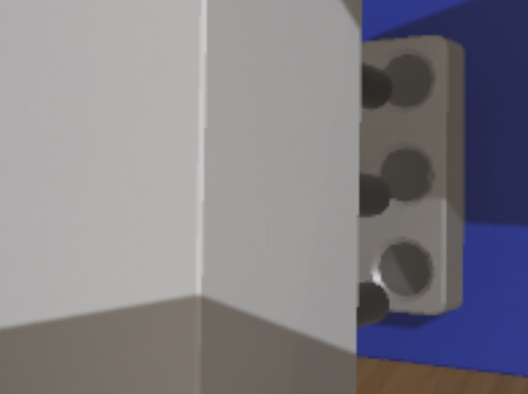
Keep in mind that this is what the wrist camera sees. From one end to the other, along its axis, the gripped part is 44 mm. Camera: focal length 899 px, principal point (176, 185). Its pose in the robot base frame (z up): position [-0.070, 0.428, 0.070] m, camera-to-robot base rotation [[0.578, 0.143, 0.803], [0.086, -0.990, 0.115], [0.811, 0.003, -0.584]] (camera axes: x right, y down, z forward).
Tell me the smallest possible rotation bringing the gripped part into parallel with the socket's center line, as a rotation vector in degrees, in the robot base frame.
[0, -1, 1]
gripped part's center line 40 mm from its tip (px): (100, 184)

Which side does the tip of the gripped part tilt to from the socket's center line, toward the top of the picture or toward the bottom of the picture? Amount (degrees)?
down, 1.0°
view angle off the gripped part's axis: 25.7°
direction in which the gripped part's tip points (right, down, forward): [0.57, 0.03, 0.82]
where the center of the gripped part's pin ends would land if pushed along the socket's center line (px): (373, 195)

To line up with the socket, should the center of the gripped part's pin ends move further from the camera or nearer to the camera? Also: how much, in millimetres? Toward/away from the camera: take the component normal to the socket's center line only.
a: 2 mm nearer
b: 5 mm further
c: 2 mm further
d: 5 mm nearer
c

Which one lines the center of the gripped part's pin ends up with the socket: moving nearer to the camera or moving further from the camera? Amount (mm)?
further, 2 mm

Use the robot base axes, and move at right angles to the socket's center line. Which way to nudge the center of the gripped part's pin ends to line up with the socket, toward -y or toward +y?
+y

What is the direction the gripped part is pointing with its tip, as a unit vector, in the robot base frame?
[0.99, 0.12, -0.02]
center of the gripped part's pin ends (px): (322, 194)
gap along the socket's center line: 15 mm
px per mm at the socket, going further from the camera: 7.1
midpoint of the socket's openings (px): (358, 175)
